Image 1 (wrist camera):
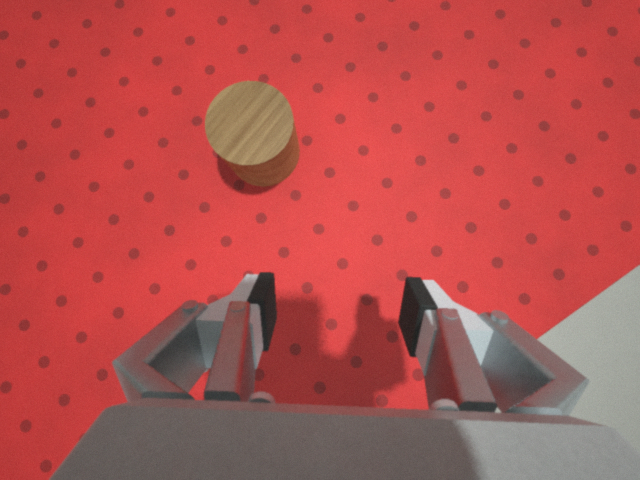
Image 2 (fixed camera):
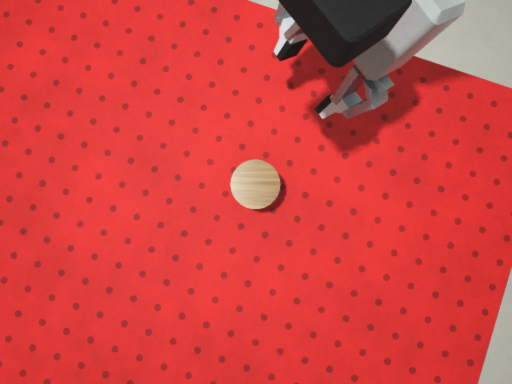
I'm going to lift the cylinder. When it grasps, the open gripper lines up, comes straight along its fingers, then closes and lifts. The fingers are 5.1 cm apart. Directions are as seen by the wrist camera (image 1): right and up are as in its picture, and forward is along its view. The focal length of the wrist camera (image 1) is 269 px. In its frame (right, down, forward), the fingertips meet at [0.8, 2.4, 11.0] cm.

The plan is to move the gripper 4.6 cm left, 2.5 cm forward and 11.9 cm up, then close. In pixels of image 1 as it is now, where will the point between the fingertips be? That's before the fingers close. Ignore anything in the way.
[243, 49]

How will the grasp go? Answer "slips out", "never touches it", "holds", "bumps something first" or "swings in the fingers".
never touches it

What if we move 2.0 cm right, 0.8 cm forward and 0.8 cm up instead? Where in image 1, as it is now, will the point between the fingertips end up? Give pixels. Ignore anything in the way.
[381, 274]

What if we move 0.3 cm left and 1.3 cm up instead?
[330, 265]
